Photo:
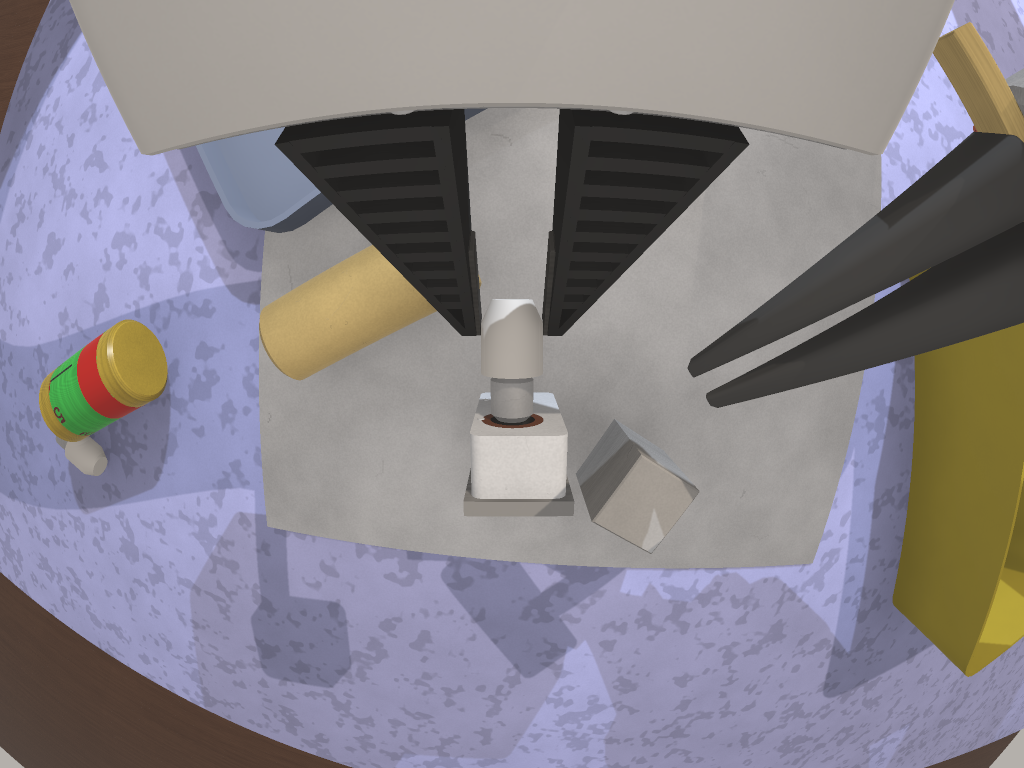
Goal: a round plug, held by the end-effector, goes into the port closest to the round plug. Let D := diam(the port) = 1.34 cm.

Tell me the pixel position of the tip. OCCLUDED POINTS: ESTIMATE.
(512, 418)
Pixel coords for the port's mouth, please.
(512, 419)
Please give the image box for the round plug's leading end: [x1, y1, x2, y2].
[497, 415, 526, 422]
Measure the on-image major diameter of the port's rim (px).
44 px
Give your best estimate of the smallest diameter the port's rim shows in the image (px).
12 px
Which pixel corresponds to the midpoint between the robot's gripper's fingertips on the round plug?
(512, 325)
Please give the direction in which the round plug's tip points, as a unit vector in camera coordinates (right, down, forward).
[0.00, 0.98, 0.20]
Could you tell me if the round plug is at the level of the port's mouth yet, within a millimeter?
Yes
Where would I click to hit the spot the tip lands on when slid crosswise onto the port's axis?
(512, 418)
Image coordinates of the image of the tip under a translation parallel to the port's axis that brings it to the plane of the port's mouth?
(512, 419)
